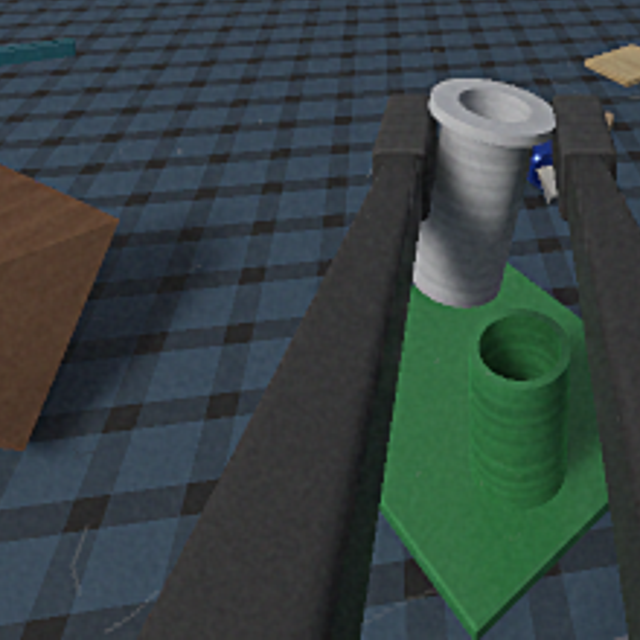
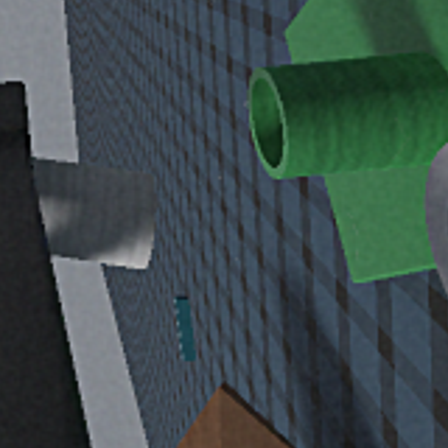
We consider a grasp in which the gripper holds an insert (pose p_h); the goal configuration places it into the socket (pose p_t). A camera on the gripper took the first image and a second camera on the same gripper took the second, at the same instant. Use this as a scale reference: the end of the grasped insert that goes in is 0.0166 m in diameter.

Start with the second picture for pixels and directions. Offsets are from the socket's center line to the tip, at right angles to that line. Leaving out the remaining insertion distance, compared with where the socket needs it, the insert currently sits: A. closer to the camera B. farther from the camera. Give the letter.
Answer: A

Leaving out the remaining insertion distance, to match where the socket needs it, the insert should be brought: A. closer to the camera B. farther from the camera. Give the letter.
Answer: B

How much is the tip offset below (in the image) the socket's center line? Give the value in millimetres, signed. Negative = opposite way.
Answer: 15

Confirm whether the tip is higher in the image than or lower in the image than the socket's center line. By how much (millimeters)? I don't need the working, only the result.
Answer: 15 mm lower

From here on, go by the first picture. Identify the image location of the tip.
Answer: x=455, y=276

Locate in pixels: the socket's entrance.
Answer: x=519, y=346

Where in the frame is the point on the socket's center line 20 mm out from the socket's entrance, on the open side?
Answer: x=520, y=262

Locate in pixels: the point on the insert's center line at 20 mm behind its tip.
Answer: x=478, y=175

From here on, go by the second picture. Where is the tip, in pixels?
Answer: x=146, y=220

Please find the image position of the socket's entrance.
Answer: x=266, y=122

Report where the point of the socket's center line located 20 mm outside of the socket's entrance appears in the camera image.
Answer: x=160, y=132

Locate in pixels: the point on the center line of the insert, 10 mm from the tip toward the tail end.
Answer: x=91, y=212

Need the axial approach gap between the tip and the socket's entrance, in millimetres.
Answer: 25

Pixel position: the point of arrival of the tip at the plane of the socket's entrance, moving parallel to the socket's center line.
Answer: x=286, y=207

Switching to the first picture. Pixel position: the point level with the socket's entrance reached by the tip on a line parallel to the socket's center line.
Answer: x=457, y=387
